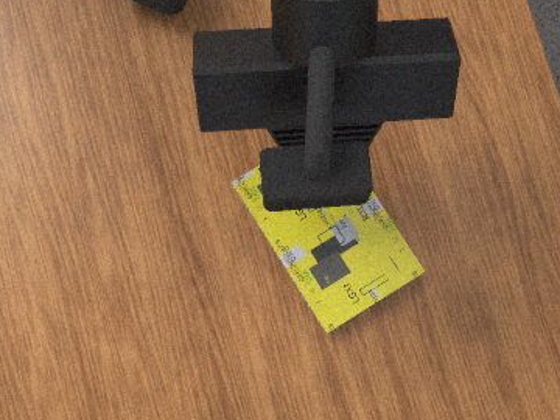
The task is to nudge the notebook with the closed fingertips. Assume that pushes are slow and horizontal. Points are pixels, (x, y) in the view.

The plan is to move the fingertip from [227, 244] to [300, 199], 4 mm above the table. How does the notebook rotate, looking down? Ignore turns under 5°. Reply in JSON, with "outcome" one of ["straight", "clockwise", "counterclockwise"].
{"outcome": "clockwise"}

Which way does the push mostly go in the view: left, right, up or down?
right
